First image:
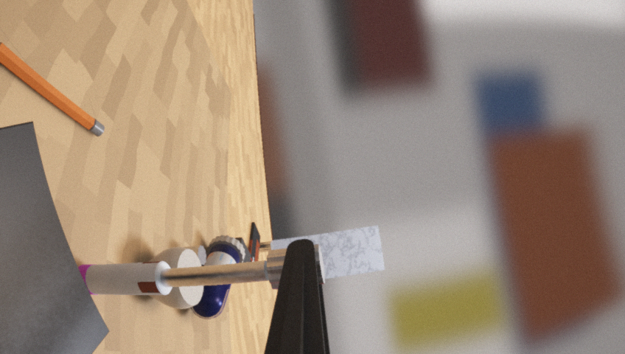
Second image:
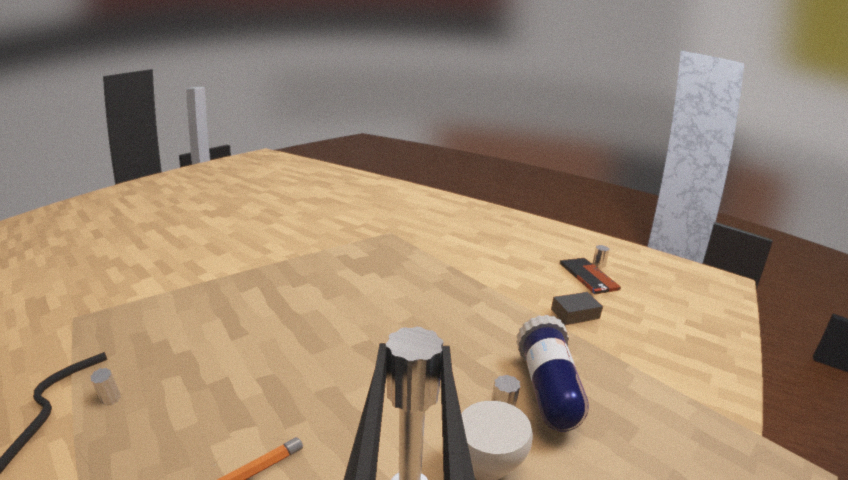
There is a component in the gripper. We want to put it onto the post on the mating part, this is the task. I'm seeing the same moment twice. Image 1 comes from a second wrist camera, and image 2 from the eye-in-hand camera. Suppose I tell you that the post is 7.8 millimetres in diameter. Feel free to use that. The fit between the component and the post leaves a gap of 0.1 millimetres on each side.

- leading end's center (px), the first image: [271, 270]
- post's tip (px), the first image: [266, 270]
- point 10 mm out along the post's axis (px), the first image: [292, 267]
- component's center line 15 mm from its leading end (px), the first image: [311, 265]
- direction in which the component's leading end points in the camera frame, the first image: [-0.99, 0.15, 0.07]
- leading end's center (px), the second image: [412, 394]
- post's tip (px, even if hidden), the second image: [412, 399]
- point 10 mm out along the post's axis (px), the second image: [413, 373]
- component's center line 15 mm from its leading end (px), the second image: [414, 354]
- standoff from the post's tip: 0.0020 m
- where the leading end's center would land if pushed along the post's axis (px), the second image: [412, 399]
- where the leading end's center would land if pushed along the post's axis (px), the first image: [266, 270]
